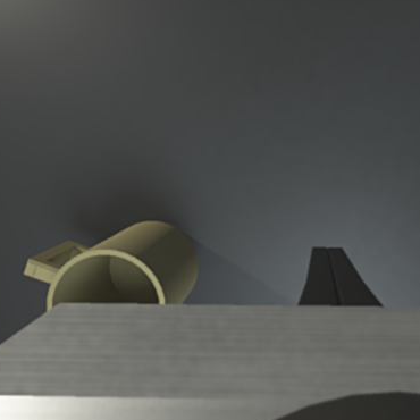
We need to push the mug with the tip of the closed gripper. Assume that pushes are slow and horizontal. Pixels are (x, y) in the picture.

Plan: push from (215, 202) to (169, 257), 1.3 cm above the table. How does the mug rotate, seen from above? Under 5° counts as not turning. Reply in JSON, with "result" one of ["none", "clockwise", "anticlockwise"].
{"result": "clockwise"}
